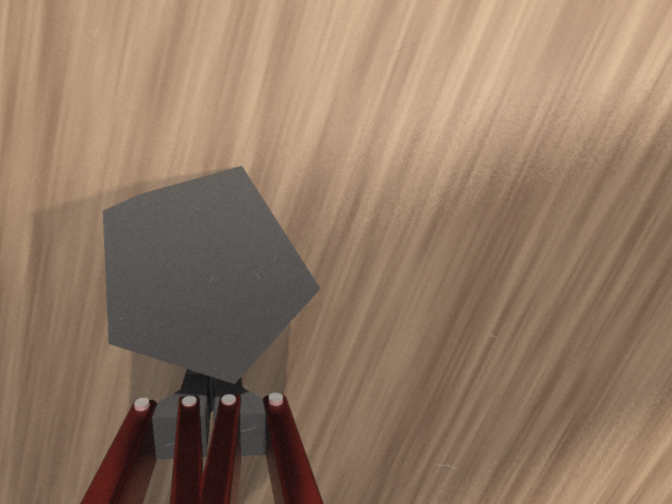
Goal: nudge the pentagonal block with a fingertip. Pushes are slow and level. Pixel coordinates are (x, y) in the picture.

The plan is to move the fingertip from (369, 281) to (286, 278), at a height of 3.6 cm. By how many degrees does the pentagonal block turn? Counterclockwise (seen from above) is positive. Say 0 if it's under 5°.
0
